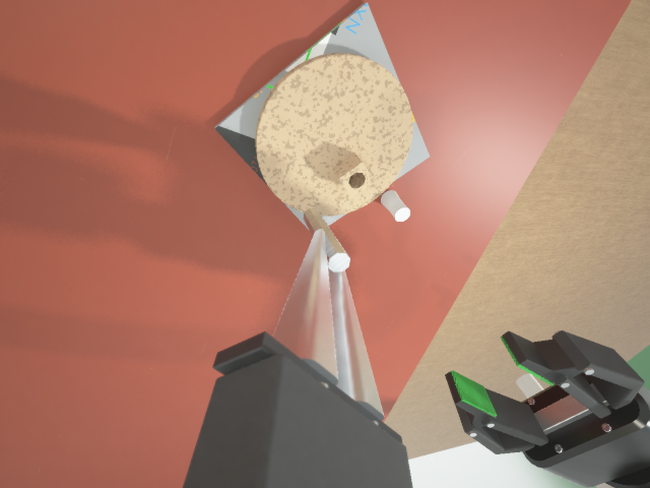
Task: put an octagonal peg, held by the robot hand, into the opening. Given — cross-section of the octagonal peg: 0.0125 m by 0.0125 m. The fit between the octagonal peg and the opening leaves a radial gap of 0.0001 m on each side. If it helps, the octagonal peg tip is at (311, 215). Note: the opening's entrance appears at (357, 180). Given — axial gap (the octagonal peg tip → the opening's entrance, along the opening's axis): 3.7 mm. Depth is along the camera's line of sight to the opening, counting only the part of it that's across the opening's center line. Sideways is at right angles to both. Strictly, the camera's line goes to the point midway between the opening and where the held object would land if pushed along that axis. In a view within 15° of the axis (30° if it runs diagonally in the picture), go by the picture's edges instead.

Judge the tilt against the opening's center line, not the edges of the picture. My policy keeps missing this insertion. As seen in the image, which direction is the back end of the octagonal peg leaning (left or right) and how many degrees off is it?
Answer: Right, 6 degrees

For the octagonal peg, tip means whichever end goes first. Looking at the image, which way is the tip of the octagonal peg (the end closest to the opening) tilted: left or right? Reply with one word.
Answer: left

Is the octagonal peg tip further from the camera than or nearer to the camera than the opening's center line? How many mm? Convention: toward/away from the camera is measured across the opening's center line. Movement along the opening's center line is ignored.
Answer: 5.8 mm further

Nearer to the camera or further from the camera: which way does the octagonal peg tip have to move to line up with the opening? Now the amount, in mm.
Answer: 5.8 mm nearer

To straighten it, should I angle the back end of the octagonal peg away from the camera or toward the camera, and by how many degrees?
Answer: Away from the camera, 10 degrees

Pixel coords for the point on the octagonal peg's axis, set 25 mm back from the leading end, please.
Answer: (319, 228)

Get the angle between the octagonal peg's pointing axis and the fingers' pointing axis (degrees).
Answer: 19

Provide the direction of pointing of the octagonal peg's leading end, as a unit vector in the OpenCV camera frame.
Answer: [-0.25, -0.44, 0.86]

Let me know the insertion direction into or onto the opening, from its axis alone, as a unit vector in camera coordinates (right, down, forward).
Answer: [-0.24, -0.61, 0.76]

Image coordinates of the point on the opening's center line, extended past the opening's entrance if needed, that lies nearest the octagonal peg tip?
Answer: (358, 182)

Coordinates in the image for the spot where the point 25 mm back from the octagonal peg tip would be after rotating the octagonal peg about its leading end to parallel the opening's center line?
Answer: (318, 234)

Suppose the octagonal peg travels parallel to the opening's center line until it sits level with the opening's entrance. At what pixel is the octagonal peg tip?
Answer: (310, 213)
